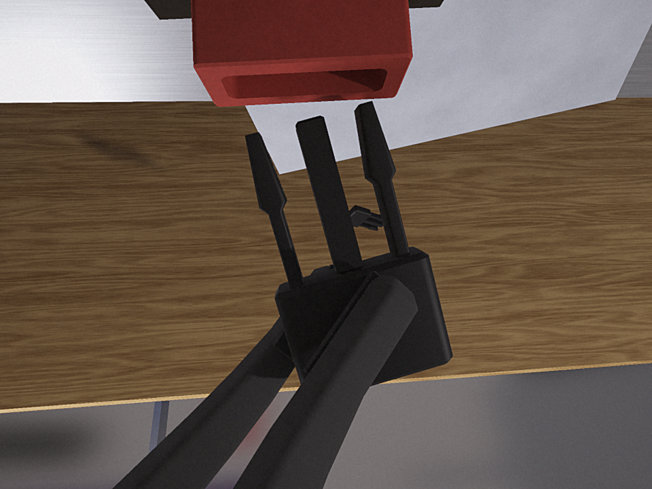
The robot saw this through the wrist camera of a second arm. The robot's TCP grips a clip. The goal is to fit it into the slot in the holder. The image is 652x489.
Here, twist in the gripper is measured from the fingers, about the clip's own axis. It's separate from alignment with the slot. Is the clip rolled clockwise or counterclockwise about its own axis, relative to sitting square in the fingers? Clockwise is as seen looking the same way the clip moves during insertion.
Counterclockwise

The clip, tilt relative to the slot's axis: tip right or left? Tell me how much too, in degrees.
Left, 12 degrees

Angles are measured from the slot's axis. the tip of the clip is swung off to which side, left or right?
left

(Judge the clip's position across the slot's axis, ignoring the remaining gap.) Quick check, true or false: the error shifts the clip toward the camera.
False

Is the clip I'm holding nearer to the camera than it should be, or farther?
It's farther than it should be.

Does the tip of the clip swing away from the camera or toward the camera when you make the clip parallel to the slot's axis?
Away

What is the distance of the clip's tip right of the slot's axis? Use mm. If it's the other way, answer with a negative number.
0

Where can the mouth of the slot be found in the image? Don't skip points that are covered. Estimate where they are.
[305, 84]

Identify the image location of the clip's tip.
[308, 121]

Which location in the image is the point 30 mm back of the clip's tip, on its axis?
[352, 281]

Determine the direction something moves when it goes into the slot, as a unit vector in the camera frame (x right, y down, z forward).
[-0.06, -0.99, 0.09]

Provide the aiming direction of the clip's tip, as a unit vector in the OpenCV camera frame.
[-0.27, -0.95, -0.15]

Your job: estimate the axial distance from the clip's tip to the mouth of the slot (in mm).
4 mm

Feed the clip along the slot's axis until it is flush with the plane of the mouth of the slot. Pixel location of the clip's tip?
[307, 98]

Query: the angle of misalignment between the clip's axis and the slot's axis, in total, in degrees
18 degrees
